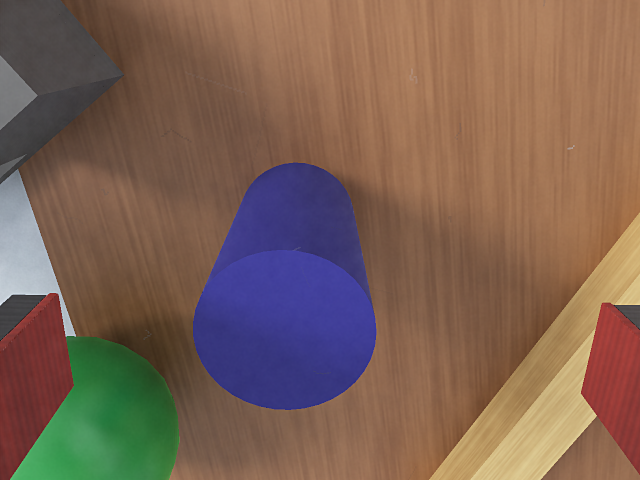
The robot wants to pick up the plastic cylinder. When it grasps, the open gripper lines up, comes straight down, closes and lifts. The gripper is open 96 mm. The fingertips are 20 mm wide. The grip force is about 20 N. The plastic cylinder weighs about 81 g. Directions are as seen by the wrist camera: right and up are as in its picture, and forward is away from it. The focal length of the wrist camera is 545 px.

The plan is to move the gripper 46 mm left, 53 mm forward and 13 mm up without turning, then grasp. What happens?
A finger hits the plastic cylinder on the way in.

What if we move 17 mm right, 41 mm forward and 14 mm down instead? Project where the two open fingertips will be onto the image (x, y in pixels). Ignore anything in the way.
(206, 365) and (575, 370)

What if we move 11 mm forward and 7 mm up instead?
(91, 297) and (564, 305)

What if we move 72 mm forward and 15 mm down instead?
(173, 346) and (477, 351)

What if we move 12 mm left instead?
(1, 340) and (525, 348)

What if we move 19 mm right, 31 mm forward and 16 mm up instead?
(206, 251) and (605, 258)
